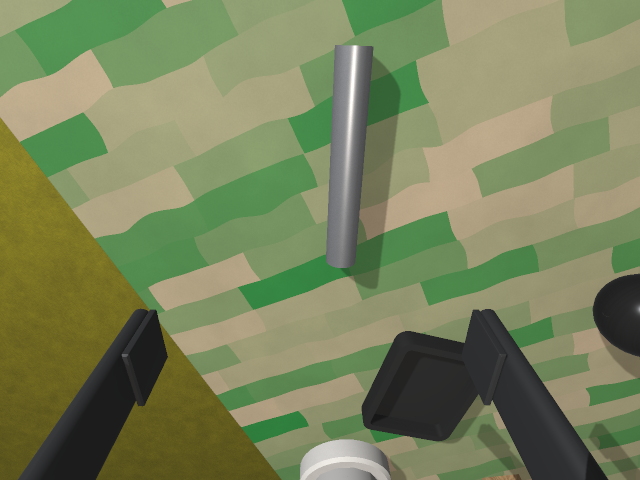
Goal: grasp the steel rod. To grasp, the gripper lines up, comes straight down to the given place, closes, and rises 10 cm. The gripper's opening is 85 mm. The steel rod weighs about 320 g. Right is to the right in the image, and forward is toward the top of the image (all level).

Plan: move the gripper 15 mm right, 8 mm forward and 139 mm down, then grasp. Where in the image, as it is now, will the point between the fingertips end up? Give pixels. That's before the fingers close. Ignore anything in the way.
(341, 164)

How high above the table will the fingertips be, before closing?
9 mm

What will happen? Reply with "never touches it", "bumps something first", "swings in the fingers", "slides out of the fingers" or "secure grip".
secure grip
